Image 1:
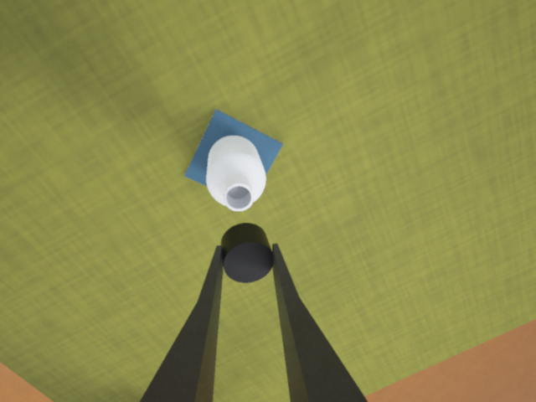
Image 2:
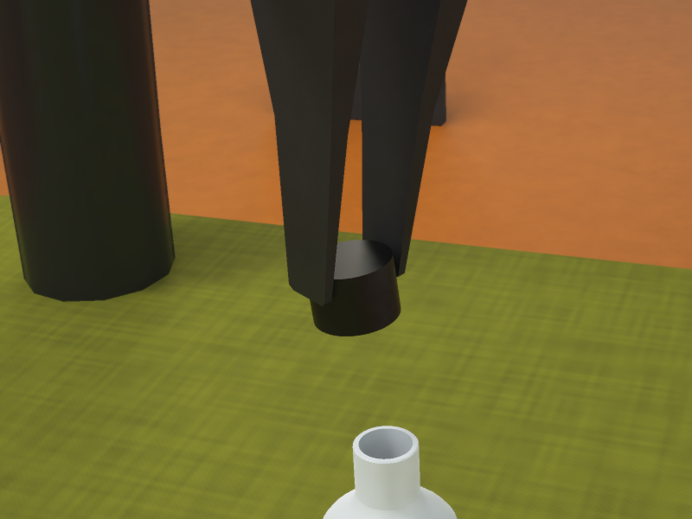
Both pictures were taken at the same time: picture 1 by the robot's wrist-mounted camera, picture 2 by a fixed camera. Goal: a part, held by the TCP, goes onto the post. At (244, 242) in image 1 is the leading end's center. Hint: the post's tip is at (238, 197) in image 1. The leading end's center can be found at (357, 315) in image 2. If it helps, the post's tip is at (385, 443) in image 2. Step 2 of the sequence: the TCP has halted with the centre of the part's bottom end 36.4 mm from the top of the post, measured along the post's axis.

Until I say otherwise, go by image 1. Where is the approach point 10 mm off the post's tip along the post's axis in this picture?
(239, 204)
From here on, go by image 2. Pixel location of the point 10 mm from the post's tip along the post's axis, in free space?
(384, 412)
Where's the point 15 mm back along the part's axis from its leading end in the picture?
(348, 264)
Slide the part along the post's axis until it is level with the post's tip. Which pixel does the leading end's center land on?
(363, 432)
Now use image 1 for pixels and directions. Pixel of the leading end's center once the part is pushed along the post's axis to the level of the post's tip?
(239, 210)
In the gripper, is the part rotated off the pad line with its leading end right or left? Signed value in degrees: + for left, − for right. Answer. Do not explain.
7
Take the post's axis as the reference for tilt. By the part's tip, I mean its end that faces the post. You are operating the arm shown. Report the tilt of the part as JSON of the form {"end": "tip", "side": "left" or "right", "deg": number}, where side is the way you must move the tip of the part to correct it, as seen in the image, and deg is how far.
{"end": "tip", "side": "right", "deg": 3}
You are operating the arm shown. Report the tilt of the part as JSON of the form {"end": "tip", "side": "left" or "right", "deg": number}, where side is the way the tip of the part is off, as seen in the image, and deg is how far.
{"end": "tip", "side": "left", "deg": 3}
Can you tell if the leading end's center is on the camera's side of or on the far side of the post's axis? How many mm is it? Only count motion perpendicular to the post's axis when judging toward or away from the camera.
Far side, 8 mm
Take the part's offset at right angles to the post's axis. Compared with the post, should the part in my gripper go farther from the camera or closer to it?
It should go closer to the camera.
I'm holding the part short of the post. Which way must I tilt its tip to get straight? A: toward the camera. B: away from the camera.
B
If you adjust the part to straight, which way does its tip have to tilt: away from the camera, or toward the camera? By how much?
Away from the camera, 4 degrees
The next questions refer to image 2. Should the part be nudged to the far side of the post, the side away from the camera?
No
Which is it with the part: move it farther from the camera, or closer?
Move it closer to the camera, 6 mm.
